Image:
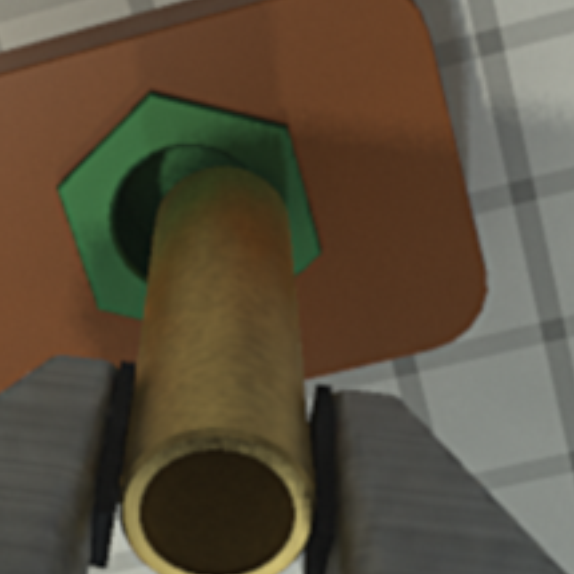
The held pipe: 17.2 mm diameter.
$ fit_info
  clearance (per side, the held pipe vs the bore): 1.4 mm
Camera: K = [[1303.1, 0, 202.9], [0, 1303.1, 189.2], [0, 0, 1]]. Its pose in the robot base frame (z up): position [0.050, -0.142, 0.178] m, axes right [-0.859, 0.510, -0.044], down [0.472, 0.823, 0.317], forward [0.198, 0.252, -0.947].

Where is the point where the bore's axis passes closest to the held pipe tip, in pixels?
(188, 226)

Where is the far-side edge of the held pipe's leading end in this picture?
(214, 288)

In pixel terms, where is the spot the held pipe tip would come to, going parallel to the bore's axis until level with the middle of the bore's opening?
(223, 223)

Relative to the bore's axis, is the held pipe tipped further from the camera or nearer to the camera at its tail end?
further

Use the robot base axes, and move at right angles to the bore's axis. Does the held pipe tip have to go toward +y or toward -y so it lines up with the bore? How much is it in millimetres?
2.4 mm -y

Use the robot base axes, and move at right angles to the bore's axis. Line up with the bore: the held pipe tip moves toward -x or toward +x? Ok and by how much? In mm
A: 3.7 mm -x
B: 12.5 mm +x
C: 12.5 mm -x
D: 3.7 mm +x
D

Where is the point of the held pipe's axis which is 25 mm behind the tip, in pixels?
(220, 322)

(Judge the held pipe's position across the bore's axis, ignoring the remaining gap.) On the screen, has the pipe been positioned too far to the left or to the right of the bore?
It has been positioned too far to the right.

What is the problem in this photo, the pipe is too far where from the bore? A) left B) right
B

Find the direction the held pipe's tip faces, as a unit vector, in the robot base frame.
[-0.02, -0.08, -1.00]

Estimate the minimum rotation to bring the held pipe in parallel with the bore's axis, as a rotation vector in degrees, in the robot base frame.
[4, -1, 0]

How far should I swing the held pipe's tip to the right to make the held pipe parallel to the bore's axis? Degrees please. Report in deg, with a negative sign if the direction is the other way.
2

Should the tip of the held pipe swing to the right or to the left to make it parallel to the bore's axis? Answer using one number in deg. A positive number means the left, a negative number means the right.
-2

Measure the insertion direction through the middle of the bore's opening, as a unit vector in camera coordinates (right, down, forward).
[0.04, -0.32, 0.95]

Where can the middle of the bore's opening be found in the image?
(189, 221)

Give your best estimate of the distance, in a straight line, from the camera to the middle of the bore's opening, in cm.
17.0 cm
